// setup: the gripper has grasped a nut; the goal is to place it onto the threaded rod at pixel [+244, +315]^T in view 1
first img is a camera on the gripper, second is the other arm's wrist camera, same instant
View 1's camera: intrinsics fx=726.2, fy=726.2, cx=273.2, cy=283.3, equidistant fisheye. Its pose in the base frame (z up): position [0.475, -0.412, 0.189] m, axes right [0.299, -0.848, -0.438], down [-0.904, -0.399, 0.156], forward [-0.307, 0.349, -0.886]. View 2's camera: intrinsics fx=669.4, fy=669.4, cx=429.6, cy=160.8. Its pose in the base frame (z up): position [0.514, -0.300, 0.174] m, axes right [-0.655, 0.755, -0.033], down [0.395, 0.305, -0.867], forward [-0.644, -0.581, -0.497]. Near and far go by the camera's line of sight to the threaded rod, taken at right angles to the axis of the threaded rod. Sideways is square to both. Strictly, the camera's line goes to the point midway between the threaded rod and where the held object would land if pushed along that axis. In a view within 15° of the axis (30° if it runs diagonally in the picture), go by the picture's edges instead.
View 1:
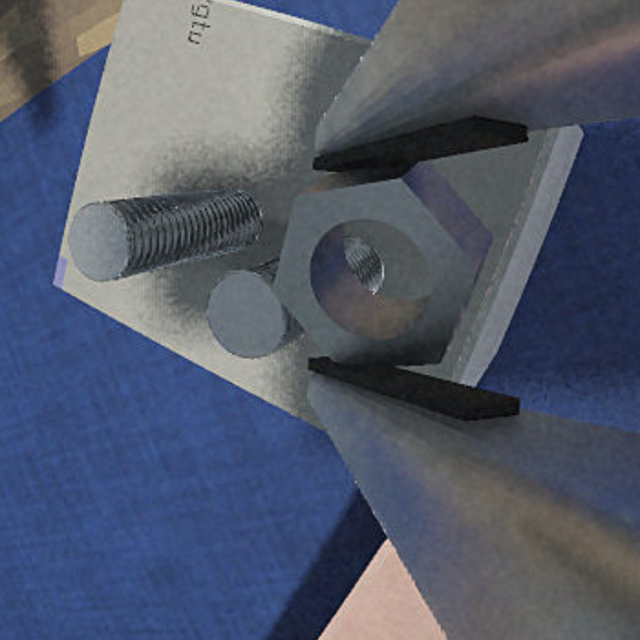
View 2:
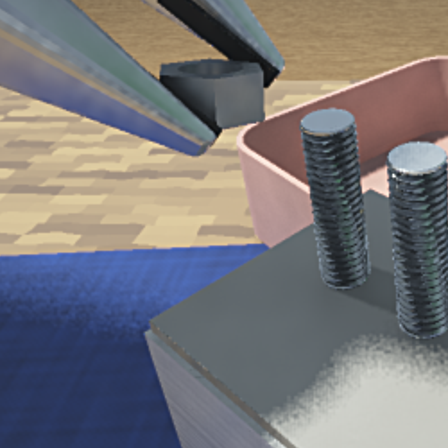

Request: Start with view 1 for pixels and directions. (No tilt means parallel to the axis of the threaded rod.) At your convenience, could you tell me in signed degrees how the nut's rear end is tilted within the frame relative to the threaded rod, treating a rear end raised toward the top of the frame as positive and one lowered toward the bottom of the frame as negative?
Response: -11°

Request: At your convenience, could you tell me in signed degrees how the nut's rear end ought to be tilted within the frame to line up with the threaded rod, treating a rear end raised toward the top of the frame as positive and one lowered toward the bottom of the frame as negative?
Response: +11°

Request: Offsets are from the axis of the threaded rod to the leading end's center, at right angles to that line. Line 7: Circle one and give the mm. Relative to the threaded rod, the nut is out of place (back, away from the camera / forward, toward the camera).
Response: Forward, toward the camera, 19.1 mm

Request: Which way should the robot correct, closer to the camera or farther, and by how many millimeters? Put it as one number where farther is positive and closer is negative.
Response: +19.1 mm

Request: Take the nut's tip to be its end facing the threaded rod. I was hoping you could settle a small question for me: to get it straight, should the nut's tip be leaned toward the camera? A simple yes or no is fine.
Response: No

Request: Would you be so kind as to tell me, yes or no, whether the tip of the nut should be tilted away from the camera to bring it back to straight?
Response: Yes
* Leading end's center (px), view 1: (397, 248)
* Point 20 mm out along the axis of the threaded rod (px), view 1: (130, 362)
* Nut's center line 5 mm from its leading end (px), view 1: (381, 266)
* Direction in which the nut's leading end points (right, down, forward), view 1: [0.42, -0.36, 0.83]
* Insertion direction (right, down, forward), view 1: [0.44, -0.16, 0.89]
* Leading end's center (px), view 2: (214, 117)
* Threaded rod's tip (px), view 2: (327, 119)
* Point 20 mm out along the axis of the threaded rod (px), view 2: (313, 7)
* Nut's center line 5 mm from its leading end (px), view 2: (212, 88)
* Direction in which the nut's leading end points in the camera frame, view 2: [-0.04, 0.95, 0.32]
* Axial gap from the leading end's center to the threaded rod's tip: 1.9 mm
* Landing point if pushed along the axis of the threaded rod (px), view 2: (216, 127)
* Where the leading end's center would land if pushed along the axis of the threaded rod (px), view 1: (403, 245)

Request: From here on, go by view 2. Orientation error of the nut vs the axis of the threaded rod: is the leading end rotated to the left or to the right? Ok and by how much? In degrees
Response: Left, 7°

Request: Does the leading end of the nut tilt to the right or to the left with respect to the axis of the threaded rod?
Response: Left
